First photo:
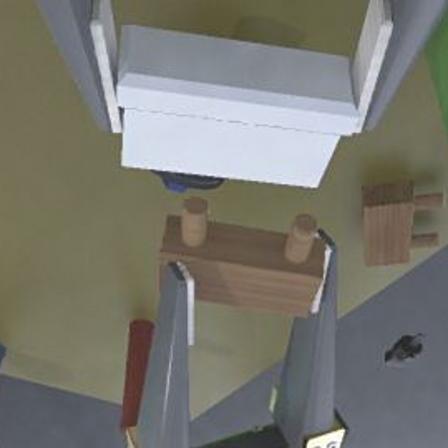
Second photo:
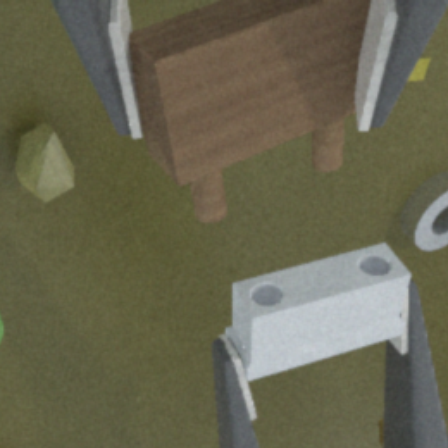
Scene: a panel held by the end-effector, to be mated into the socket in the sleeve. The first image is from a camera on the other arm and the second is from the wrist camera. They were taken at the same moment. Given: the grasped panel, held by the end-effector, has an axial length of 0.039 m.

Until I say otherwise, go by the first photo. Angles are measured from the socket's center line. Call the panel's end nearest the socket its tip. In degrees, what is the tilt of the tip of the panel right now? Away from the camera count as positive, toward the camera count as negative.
-3°
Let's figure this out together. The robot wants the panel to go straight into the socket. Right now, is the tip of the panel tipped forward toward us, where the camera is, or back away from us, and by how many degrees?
Forward toward us, 3 degrees.
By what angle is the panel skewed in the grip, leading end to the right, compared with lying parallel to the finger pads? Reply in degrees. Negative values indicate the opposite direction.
-5
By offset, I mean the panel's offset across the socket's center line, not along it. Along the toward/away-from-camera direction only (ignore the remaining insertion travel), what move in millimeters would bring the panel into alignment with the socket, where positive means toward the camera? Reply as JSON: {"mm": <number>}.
{"mm": 9.1}
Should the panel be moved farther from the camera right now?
No
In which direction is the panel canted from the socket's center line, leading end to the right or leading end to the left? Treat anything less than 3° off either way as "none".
left
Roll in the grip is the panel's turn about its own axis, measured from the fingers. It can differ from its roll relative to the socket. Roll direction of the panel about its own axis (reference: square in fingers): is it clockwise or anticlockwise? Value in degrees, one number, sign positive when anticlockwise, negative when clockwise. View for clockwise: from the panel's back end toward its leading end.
28
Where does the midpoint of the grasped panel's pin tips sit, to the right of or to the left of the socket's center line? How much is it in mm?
right, 11.6 mm
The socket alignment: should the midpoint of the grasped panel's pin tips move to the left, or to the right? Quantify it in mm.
left, 11.6 mm
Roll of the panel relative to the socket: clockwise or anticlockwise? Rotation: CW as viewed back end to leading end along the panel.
anticlockwise
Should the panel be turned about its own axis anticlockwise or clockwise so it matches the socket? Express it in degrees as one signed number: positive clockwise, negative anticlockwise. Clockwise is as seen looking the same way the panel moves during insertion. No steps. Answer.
8
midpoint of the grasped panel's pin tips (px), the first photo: (251, 214)
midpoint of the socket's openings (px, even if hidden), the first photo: (221, 153)
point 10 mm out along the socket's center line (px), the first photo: (214, 183)
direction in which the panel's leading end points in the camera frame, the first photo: [0.08, -0.39, -0.92]
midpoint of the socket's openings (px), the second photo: (322, 278)
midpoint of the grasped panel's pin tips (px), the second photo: (270, 189)
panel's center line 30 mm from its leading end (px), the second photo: (262, 56)
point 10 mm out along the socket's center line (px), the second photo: (326, 248)
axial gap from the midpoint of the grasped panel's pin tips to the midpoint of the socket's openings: 26.8 mm
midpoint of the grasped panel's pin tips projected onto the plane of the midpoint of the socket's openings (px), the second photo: (266, 277)
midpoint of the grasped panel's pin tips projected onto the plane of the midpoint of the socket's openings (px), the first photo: (275, 141)
